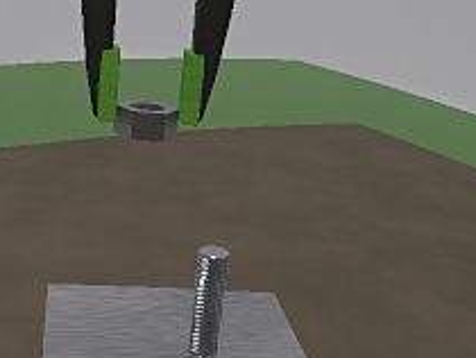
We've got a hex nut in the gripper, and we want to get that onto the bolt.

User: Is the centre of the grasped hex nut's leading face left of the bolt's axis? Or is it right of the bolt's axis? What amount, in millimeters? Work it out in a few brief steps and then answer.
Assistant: Leading end at (144, 134), bolt at (214, 251)
Gap along the axis ≈ 42.6 mm
Pushed straight on, it lands at (136, 247)
Its miss has a component of 77.8 px left
Scale that way ≈ 2.71 px/mm
Offset = 77.8 / 2.71 = 28.7 mm
=> 28.7 mm left

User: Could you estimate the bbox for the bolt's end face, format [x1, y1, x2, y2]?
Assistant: [199, 245, 229, 257]

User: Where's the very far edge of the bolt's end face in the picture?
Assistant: (214, 246)

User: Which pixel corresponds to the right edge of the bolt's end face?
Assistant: (229, 253)

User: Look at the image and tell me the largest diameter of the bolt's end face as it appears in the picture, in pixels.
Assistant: 31

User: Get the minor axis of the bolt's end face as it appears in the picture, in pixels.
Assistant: 11

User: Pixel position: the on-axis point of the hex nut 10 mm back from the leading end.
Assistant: (147, 107)

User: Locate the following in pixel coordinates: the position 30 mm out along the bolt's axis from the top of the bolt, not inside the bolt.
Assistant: (223, 174)

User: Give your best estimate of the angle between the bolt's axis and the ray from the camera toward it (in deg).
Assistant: 69

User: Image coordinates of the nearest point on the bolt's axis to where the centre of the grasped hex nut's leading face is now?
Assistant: (226, 140)
